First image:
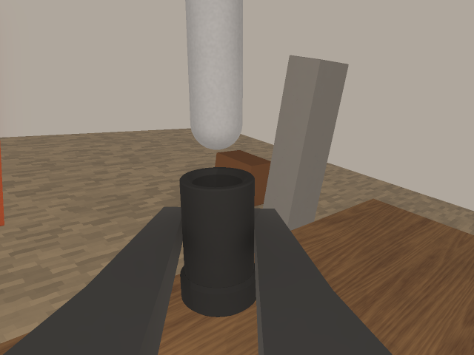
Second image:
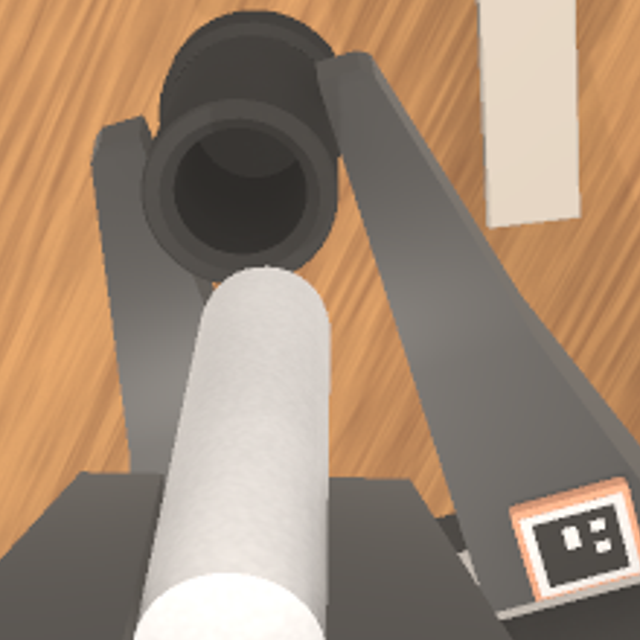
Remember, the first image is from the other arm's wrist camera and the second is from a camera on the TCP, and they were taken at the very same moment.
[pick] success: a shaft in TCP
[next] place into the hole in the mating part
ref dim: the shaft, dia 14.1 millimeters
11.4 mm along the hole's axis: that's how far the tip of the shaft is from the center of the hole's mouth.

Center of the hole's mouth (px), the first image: [217, 177]
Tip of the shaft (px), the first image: [217, 148]
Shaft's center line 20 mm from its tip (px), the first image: [215, 73]
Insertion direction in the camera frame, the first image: [0.00, 0.95, 0.31]
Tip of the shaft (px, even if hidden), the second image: [267, 306]
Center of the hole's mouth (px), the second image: [239, 196]
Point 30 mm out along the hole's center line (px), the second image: [221, 295]
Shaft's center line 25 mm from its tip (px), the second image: [257, 405]
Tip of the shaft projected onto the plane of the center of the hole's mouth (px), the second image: [272, 269]
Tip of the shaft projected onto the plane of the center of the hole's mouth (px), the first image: [218, 187]

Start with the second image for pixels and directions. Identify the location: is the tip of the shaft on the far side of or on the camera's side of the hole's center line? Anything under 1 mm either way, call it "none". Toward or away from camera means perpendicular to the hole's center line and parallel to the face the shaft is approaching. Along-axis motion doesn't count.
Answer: Far side

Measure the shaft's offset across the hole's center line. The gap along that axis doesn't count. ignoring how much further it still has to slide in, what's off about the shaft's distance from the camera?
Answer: it's too far

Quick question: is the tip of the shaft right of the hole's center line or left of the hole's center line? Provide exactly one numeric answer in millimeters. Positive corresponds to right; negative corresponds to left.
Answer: +5.0

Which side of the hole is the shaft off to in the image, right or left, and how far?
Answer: Right, 5.0 mm

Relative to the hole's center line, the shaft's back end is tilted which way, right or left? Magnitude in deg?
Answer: 0°

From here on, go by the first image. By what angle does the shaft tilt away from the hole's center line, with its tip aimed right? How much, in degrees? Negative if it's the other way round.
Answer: 0
